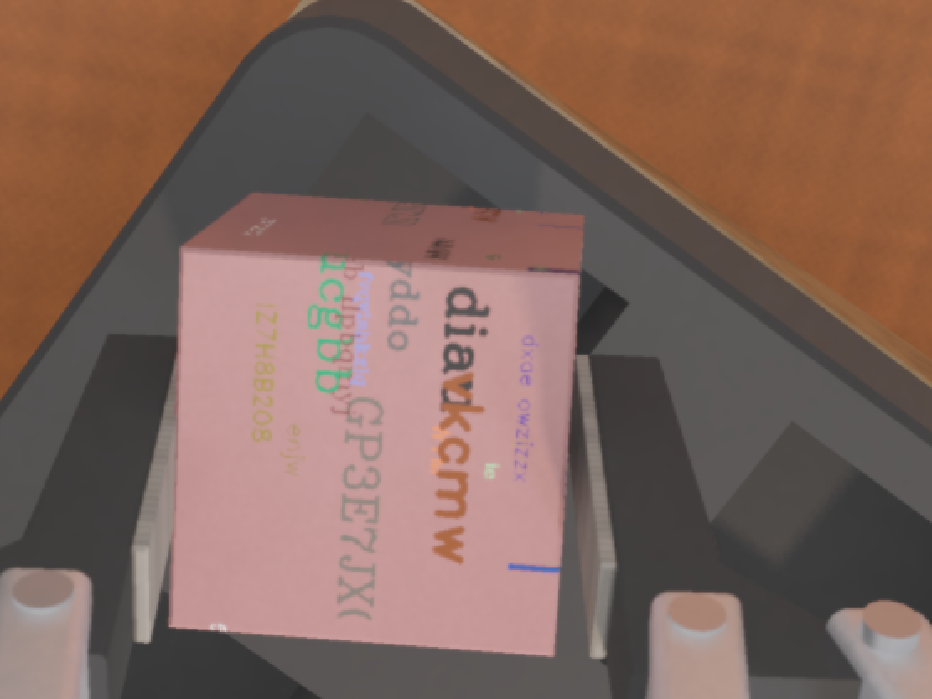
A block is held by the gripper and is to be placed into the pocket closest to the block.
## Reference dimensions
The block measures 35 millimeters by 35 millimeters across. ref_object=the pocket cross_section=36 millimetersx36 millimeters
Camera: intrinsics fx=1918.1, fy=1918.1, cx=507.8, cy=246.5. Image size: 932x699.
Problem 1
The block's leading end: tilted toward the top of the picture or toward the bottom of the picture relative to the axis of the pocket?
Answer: Down

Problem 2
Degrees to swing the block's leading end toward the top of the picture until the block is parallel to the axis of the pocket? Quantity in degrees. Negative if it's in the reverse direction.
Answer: +2

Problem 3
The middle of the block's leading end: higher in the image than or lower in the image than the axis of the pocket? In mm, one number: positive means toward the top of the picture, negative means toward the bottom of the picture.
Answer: -1

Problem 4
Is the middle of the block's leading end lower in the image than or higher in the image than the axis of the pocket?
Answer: Lower

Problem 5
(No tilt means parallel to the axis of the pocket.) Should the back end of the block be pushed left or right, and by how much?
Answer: Right, 3°

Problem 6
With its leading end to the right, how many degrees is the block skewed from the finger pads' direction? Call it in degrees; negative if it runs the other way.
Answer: +6

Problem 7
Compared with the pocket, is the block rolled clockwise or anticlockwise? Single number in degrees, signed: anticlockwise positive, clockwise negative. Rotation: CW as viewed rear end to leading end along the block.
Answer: +33

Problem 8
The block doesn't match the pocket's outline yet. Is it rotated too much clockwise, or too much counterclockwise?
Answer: It's rotated too much counterclockwise.
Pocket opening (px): [404, 335]
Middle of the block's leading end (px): [409, 365]
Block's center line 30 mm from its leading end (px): [376, 439]

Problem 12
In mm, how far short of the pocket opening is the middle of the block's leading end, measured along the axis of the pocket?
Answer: Unclear from nearly end-on: roughly 0 to 21 mm. A side view would settle it.
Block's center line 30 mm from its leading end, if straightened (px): [391, 449]
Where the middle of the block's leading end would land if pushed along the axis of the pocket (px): [414, 341]
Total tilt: 3°
